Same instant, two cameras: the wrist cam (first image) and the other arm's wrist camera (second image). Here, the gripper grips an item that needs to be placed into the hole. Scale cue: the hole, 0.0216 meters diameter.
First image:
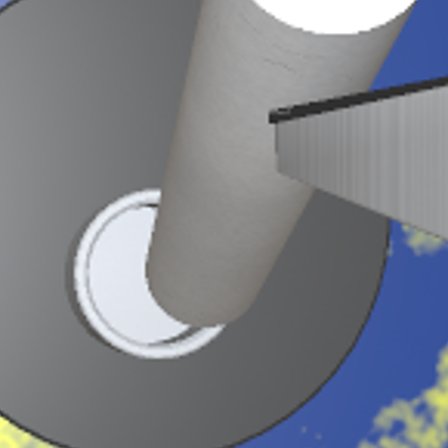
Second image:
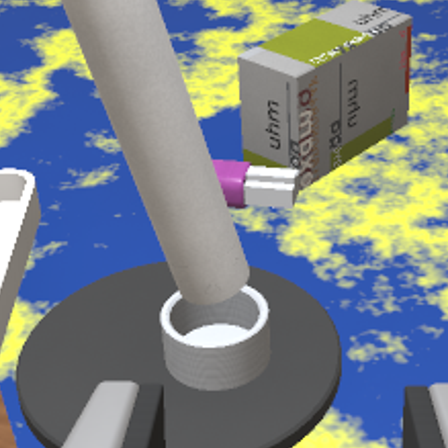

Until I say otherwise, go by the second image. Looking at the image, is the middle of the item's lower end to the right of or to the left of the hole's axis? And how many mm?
right, 1 mm

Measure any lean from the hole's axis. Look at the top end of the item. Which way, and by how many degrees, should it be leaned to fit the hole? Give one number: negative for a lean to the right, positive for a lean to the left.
-12°

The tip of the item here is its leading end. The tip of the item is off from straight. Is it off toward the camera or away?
away

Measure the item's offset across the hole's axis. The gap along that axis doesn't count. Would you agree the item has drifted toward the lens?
No

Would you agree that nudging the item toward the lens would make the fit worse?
No

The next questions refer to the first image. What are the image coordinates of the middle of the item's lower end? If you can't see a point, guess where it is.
x=204, y=270

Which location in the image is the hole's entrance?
x=159, y=274

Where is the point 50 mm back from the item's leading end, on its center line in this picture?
x=236, y=183

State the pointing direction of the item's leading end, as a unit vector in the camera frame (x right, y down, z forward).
[-0.13, 0.20, 0.97]

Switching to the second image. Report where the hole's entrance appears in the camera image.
x=214, y=311

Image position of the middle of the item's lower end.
x=213, y=279

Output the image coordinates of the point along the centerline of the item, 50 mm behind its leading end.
x=149, y=108

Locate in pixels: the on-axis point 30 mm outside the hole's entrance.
x=205, y=205

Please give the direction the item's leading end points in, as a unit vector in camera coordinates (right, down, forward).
[0.24, 0.75, 0.62]

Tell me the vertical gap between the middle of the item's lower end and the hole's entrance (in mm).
5 mm

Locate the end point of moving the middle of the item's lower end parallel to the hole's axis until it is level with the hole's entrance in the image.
x=215, y=296

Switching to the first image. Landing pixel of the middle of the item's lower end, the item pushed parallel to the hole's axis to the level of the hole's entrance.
x=197, y=270
